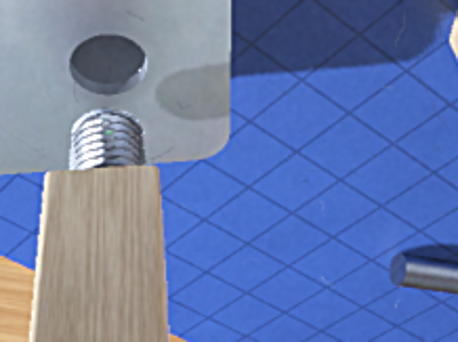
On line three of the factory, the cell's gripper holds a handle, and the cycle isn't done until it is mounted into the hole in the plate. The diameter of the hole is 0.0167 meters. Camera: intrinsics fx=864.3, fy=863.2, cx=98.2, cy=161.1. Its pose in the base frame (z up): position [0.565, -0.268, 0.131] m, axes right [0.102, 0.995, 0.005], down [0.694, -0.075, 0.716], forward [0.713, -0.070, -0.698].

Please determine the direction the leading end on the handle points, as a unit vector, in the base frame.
[0.07, 0.02, -1.00]
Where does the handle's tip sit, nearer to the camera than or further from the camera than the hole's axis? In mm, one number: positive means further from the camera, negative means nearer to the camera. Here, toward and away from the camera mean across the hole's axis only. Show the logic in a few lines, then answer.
Leading end at (108, 135), hole at (108, 65)
Gap along the axis ≈ 9.1 mm
Pushed straight in, it lands at (107, 106)
Its miss has a component of 40.9 px further from the camera
Scale that way ≈ 3.5 px/mm
Offset = 40.9 / 3.5 = 11.7 mm
Answer: 11.7
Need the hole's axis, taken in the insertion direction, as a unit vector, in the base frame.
[0.00, 0.00, -1.00]
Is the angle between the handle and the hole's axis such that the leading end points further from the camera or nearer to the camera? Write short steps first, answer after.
If it were straight, the handle would be seen about 44° from end-on
It's seen about 40° from end-on
Its tail end leans 44 - 40 = 4° nearer to the camera, so its leading end points further from the camera
Answer: Further
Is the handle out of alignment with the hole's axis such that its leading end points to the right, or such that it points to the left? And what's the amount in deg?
1° right
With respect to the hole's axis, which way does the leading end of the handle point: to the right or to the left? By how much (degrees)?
1° right
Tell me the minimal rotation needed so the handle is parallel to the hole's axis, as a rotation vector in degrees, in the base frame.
[-1, 4, 0]
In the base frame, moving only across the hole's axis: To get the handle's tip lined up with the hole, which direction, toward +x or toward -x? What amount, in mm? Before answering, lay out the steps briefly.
Move to the right ≈ 0.3 mm, along [0.08, 1.00, 0.00]
Move further from the camera ≈ -11.7 mm, along [1.00, -0.08, 0.00]
x: 0.3 × 0.08 + -11.7 × 1.0 = -11.7 mm
Answer: 11.7 mm -x
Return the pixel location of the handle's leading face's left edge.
(74, 135)
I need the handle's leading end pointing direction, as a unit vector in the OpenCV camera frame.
[0.02, -0.66, 0.75]
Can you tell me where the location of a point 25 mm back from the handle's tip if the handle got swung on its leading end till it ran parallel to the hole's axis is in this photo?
(109, 224)
